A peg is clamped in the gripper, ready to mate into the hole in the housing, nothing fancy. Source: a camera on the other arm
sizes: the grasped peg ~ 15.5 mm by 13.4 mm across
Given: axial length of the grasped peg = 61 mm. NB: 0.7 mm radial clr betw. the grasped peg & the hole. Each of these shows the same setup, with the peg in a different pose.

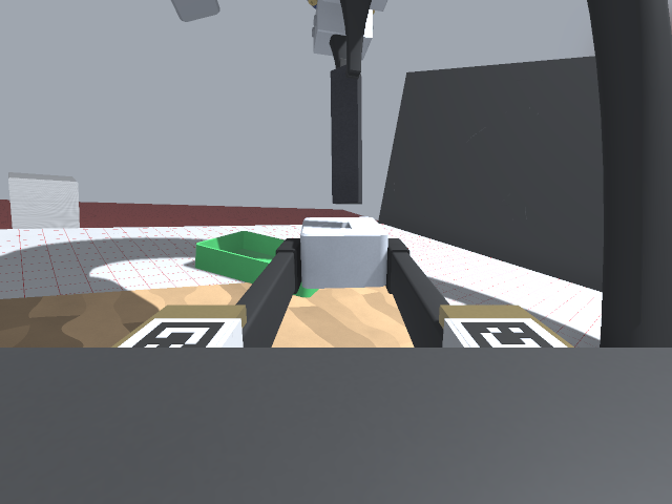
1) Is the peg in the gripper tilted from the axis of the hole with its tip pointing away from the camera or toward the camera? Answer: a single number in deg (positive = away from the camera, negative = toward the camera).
-11

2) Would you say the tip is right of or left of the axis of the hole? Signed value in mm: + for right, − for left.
5.6

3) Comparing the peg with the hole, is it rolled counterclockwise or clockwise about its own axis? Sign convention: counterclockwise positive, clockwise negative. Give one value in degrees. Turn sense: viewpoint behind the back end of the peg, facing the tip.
-14

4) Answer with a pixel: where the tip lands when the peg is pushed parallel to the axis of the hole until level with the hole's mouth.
(350, 225)

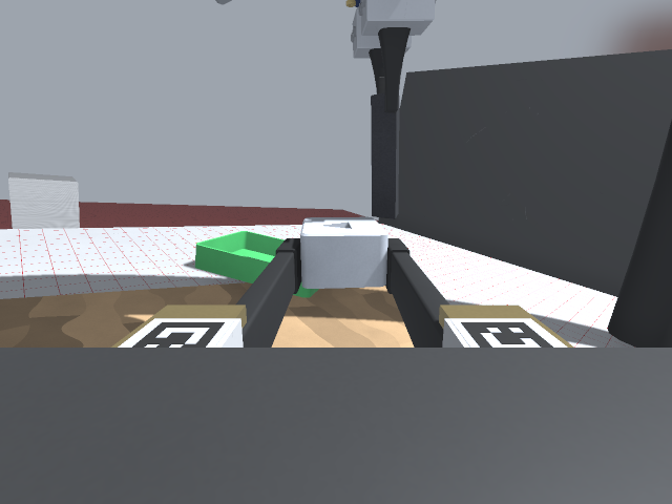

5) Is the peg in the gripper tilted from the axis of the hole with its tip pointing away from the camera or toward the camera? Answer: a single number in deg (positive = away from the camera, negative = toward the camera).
0

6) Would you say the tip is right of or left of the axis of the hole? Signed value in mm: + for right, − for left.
24.6

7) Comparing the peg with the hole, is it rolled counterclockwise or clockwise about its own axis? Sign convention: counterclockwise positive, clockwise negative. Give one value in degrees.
-19

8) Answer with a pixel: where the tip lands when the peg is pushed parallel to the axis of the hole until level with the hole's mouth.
(388, 217)

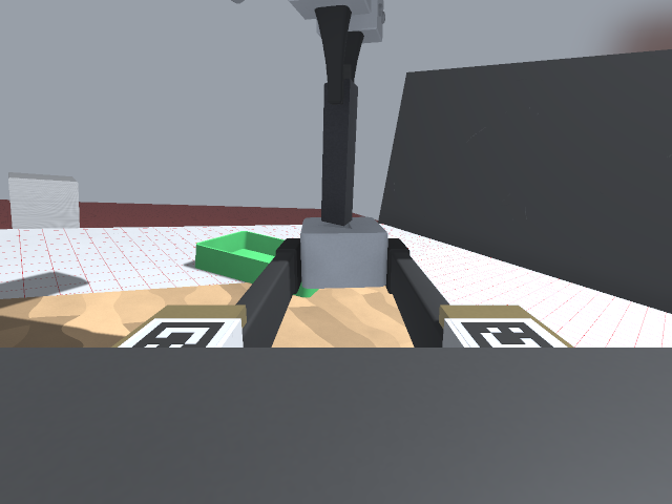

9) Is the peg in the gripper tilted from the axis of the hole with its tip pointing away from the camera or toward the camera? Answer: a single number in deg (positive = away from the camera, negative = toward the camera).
0

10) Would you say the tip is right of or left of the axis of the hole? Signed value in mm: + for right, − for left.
0.1

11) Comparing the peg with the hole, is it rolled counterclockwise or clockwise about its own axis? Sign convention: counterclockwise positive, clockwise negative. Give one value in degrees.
-19

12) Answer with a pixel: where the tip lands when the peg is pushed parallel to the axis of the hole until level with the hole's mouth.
(339, 225)

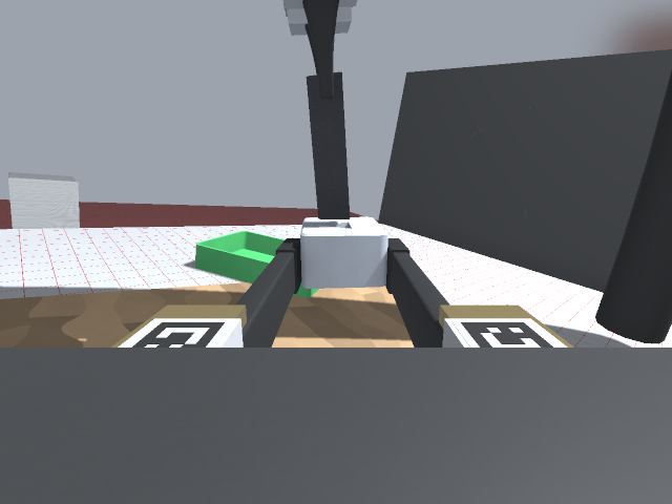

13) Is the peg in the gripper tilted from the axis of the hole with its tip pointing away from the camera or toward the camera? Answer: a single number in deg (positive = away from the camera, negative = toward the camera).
3

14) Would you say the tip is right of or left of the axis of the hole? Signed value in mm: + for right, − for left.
-1.0

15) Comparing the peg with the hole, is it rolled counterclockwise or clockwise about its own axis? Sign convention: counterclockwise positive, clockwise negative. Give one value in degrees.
9

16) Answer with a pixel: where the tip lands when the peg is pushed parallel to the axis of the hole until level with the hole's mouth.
(336, 224)

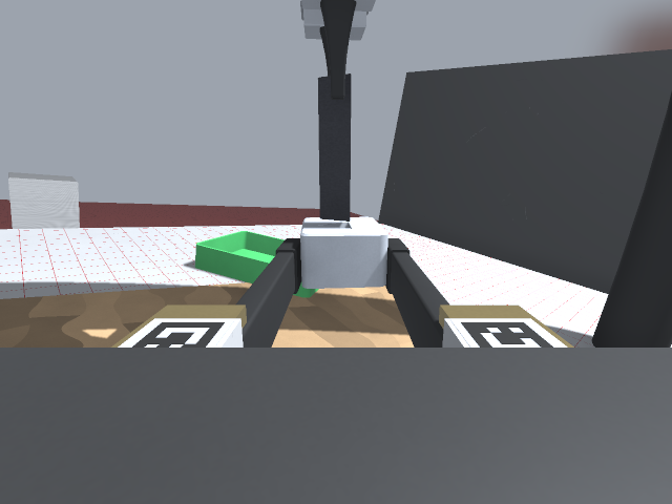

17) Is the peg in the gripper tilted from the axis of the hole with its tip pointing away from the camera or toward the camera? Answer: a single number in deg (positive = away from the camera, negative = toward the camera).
0

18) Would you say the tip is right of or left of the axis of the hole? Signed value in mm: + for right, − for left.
0.0

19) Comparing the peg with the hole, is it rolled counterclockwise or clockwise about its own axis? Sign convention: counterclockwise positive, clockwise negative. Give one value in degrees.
0

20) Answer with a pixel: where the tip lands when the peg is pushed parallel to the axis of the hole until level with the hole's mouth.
(339, 224)

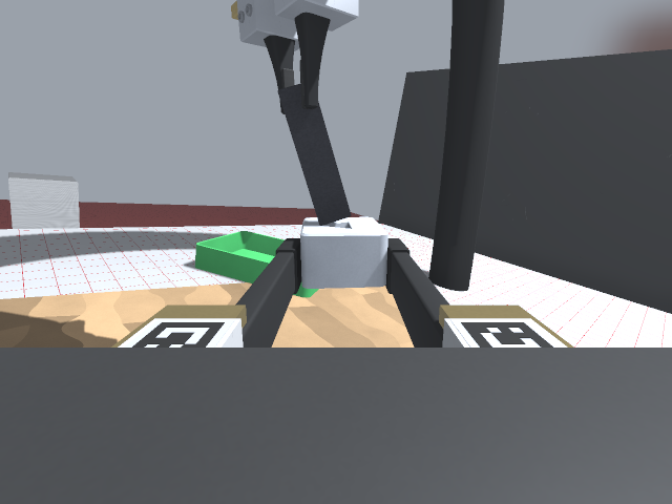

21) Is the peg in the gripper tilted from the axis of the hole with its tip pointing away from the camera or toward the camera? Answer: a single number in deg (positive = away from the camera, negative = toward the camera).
-1

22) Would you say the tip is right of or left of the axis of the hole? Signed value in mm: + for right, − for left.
-2.0

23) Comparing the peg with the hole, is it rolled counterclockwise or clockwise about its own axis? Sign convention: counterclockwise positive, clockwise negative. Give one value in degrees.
34

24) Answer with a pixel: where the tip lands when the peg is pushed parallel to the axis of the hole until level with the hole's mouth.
(334, 224)

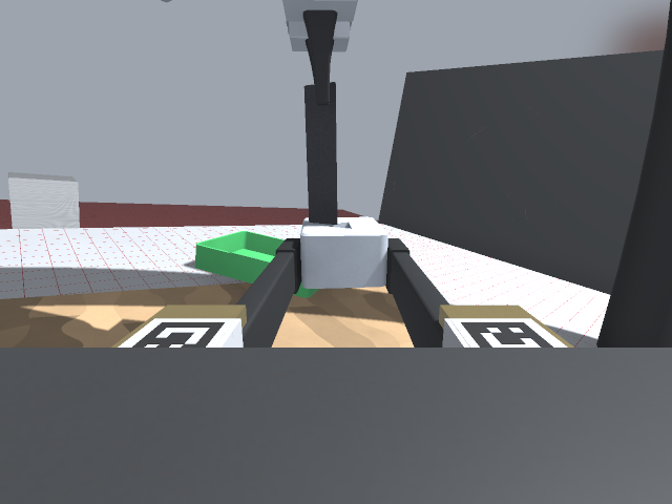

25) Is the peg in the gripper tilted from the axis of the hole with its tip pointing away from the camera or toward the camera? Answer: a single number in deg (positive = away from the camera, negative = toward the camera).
0

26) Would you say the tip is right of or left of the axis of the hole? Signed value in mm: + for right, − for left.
-5.5

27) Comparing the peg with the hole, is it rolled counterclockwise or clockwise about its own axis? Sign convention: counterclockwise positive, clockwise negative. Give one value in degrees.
-1

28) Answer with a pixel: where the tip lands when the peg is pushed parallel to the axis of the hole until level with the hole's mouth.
(327, 223)
